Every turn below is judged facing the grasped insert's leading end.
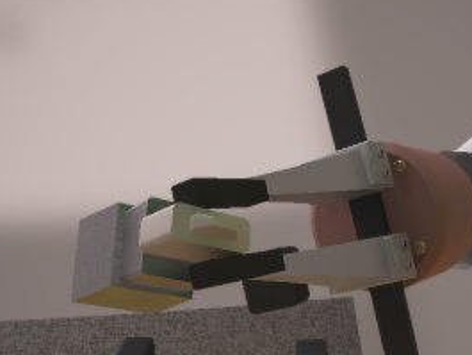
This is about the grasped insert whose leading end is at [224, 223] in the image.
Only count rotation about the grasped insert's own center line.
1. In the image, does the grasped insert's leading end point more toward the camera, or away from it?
Toward
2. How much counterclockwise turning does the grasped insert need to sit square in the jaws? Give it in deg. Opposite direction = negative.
+19
